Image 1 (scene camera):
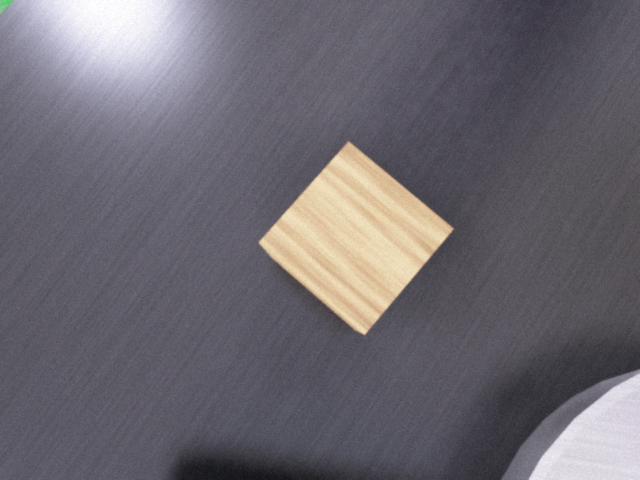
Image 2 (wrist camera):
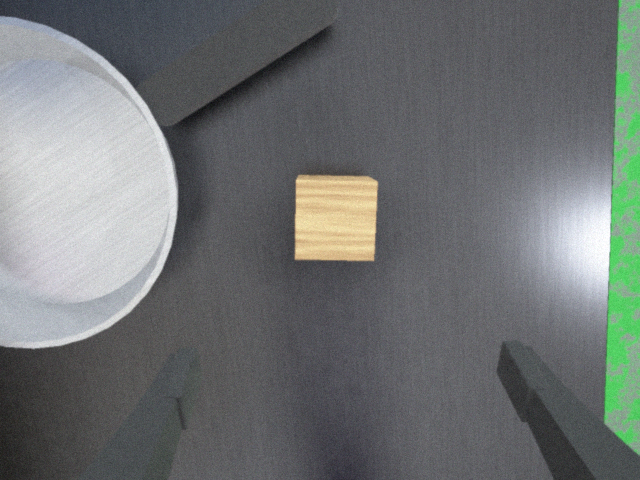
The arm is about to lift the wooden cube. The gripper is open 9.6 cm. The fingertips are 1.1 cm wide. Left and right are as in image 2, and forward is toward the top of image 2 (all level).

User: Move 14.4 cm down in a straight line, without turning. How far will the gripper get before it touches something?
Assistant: About 13.1 cm
